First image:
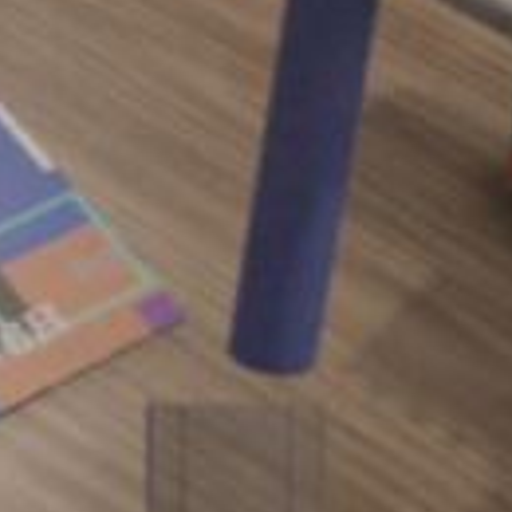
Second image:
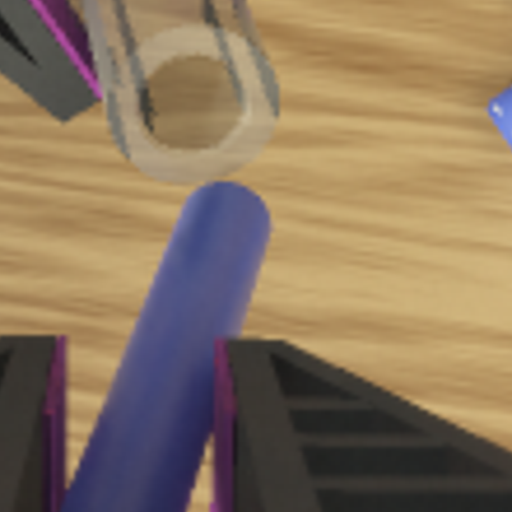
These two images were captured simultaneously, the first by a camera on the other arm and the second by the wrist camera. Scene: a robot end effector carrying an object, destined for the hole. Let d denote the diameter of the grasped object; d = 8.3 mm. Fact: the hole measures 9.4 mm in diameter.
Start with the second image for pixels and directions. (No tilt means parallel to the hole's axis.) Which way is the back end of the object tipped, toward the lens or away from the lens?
Toward the lens
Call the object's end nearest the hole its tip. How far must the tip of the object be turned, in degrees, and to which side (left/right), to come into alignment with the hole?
13 degrees, left
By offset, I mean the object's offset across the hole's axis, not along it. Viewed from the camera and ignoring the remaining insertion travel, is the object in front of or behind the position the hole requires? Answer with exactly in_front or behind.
behind
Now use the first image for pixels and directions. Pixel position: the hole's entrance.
(235, 403)
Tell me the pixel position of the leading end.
(269, 367)
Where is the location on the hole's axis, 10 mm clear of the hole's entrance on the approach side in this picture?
(235, 288)
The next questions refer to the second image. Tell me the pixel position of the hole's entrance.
(193, 106)
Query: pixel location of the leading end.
(226, 221)
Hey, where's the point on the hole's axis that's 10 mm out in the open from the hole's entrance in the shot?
(208, 154)
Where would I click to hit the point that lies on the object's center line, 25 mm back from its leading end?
(187, 331)
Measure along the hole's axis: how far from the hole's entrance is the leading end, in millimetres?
3.4 mm
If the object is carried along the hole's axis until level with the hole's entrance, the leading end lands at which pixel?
(221, 204)
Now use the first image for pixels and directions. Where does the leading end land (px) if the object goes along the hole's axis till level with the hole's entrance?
(269, 403)
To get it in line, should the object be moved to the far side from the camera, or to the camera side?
To the camera side, 9.8 mm.
